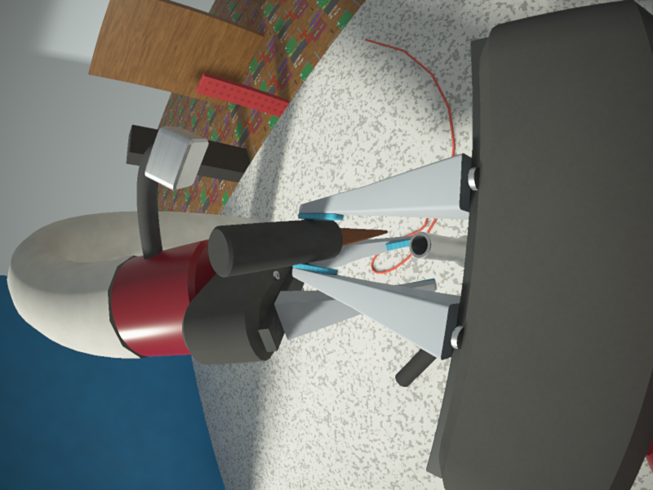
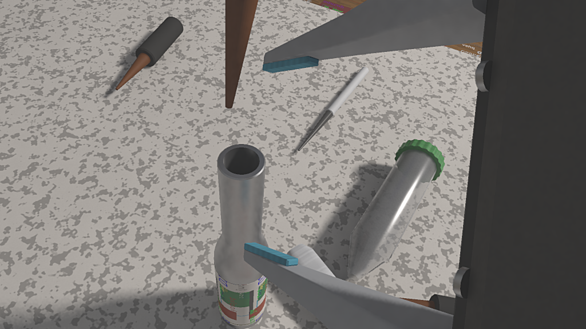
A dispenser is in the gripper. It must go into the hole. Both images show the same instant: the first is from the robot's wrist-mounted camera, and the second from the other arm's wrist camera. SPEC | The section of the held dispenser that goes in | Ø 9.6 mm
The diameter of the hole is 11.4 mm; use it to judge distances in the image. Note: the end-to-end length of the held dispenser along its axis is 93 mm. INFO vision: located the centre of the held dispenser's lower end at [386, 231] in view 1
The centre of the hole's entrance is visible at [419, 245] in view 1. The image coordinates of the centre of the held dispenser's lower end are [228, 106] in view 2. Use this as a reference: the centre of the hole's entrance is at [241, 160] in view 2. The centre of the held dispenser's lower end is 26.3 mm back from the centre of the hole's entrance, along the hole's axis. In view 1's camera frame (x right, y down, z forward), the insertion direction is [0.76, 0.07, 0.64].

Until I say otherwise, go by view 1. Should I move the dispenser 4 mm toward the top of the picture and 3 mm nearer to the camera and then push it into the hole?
No. That move goes the wrong way. Swing the dispenser's back end 9° toward the top of the picture and 6° further from the camera, pivoting on its tip. Shift the dispenser 4 mm toward the bottom of the picture and 3 mm nearer to the camera. Then slide it straight in.
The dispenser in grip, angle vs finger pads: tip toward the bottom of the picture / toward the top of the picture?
up
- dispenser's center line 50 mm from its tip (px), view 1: [313, 240]
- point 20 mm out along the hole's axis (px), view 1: [397, 242]
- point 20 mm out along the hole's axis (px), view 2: [241, 113]
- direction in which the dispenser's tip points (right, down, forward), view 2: [-0.20, 0.75, 0.63]
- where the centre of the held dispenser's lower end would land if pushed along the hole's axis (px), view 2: [230, 171]
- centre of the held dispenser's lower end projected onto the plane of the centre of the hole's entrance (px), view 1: [416, 236]
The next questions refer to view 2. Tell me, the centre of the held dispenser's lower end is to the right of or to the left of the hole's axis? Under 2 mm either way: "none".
left
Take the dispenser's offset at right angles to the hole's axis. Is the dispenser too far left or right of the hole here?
left
